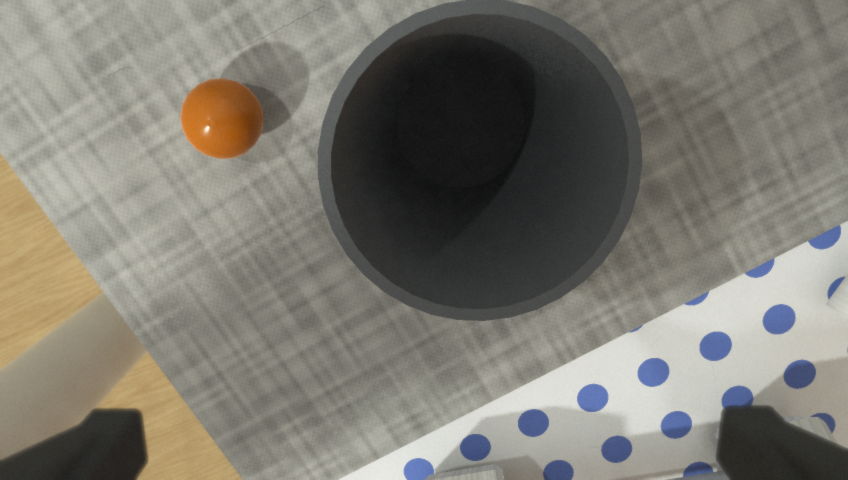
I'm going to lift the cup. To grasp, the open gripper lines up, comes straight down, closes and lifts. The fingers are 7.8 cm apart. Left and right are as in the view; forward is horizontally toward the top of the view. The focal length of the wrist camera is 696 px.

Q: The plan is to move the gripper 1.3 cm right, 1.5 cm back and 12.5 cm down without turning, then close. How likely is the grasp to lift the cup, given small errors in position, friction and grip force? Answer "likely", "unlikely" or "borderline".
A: unlikely
